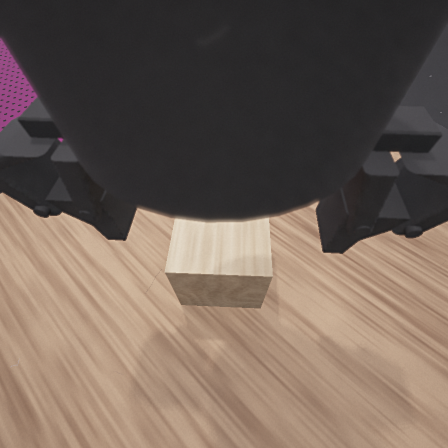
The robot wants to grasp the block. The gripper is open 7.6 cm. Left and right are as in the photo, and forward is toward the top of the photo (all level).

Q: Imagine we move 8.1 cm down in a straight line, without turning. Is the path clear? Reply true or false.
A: false
